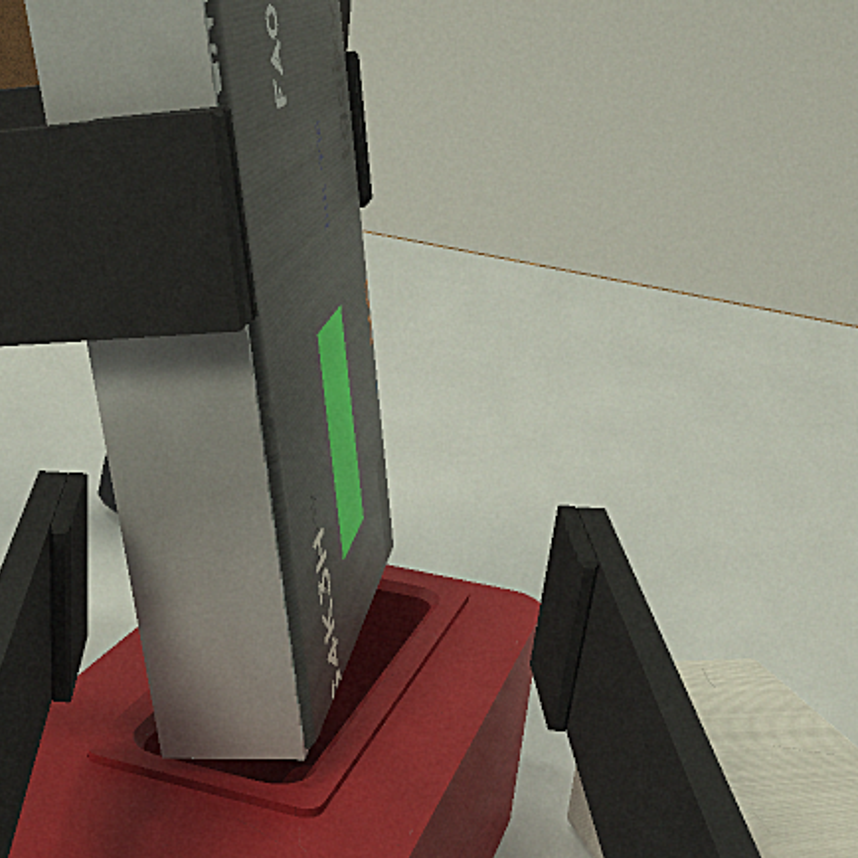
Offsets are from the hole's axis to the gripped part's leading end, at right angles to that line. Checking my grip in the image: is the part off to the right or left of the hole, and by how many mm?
Left, 2 mm
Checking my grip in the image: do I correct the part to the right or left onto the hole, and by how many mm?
Right, 2 mm
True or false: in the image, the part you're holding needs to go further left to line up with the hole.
False
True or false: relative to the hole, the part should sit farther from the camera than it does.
True
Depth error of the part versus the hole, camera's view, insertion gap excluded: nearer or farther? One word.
nearer
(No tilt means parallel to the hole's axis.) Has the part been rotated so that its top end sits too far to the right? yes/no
no
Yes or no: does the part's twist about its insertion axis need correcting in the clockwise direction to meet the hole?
Yes
